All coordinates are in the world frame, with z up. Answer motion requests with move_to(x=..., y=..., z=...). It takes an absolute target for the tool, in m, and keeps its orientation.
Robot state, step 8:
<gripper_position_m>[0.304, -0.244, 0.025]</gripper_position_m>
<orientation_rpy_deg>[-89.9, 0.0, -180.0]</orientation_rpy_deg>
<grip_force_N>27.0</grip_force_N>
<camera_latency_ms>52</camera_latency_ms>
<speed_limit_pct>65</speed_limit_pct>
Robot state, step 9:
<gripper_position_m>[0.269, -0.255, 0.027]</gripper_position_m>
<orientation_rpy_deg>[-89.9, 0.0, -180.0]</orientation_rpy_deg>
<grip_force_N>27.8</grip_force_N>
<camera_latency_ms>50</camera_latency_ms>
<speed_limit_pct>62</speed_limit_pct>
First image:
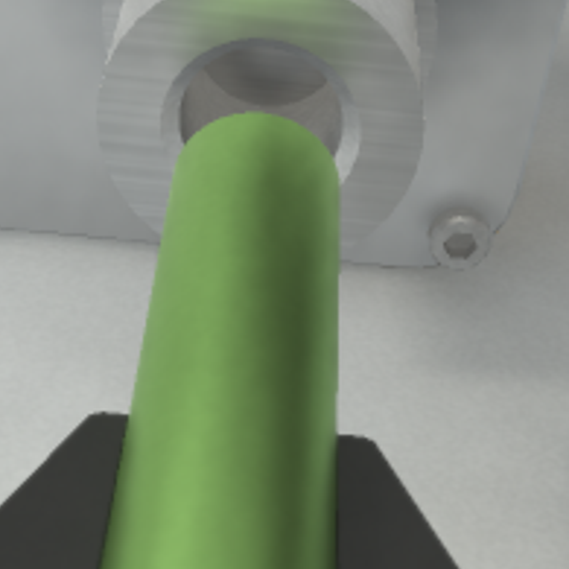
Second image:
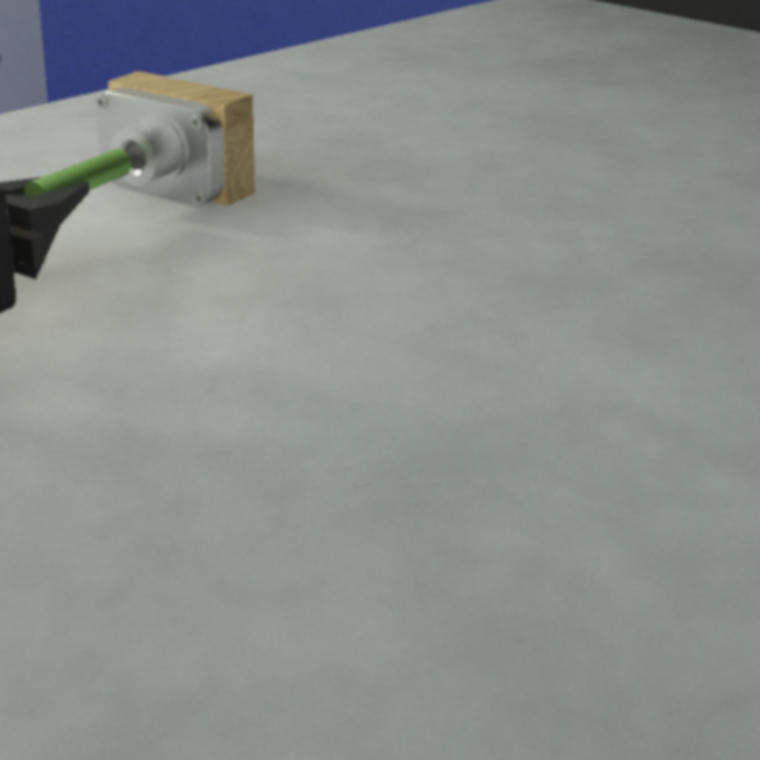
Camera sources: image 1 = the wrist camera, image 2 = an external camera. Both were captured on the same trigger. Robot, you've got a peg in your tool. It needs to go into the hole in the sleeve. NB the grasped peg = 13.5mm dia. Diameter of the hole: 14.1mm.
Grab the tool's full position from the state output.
[0.269, -0.255, 0.027]

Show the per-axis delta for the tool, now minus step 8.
[-0.035, -0.011, 0.002]
